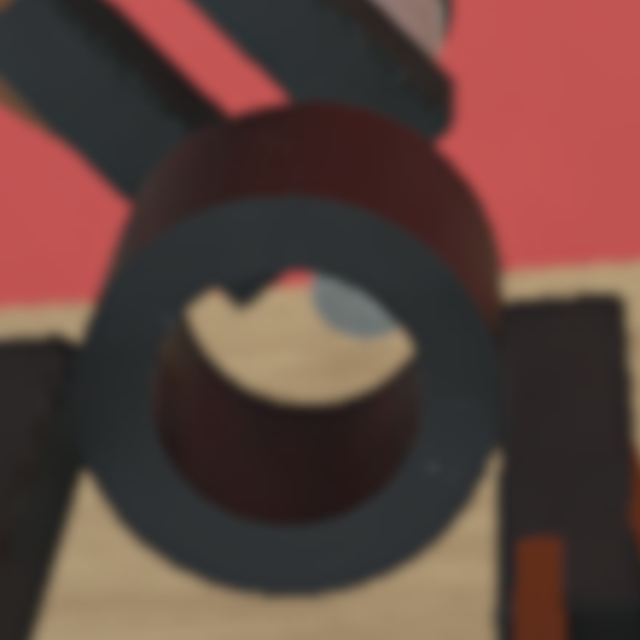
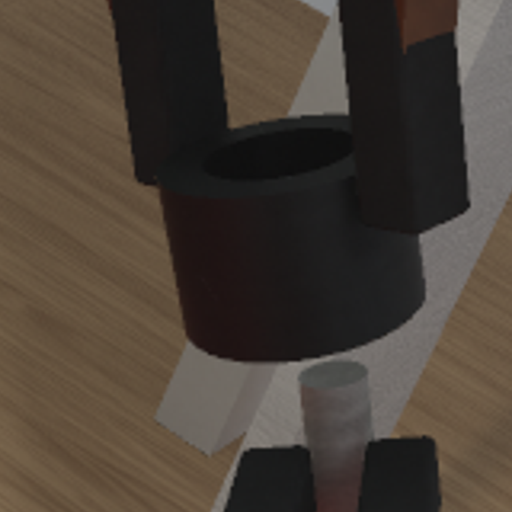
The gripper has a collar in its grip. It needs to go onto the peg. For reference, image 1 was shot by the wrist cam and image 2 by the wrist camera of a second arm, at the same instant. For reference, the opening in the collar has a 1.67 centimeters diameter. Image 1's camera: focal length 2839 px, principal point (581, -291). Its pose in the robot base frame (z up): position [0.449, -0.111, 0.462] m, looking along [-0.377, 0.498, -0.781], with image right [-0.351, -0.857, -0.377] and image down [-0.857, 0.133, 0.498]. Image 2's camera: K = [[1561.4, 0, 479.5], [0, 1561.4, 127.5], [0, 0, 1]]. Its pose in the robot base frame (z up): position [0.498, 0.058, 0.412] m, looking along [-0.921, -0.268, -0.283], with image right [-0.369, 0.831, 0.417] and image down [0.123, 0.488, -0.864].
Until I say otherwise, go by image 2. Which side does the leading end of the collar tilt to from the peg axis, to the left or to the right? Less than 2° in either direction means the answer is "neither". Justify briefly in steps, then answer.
Leading end at (306, 309)
10 mm back along its center line: (292, 224)
If it were straight, that would be at (297, 223)
The difference has a component of 4.3 px to the left
At about 9.34 px/mm, that's 4.3 / 9.34 = 0.5 mm
Its tail end leans asin(0.5 / 10) = 3° that way, so its leading end points to the right
Answer: Right
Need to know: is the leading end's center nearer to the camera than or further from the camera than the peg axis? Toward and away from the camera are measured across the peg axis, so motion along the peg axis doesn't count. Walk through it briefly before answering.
Image 2: leading end at (306, 309), peg at (332, 374)
Image 1: leading end at (309, 285), peg at (365, 288)
Let g be the gap along the axis, d the offset away from image 2's camera, and s the offset to the right in image 2
s ≈ -2.1 mm
In image 2 it looks 7.3 mm out along the axis: 0.92 g + 0.4 d = 7.3
In image 1 it looks -3.8 mm across the axis (right is positive): 0.85 d - 0.53 s = -3.8
Solving: g = 10.4 mm, d = -5.8 mm
Answer: Nearer
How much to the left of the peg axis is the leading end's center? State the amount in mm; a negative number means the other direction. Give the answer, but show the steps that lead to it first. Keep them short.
Leading end at (306, 309), peg at (332, 374)
Gap along the axis ≈ 10.4 mm
Pushed straight on, it lands at (316, 397)
Its miss has a component of 18.4 px to the left
Scale that way ≈ 8.89 px/mm
Offset = 18.4 / 8.89 = 2.1 mm
Answer: 2.1
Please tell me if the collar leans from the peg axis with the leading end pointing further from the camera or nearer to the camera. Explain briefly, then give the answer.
If it were straight, the collar would be seen about 69° from end-on
It's seen about 67° from end-on
Its tail end leans 69 - 67 = 2° nearer to the camera, so its leading end points further from the camera
Answer: Further
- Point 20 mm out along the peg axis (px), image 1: (348, 425)
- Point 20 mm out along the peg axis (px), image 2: (314, 209)
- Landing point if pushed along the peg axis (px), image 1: (320, 221)
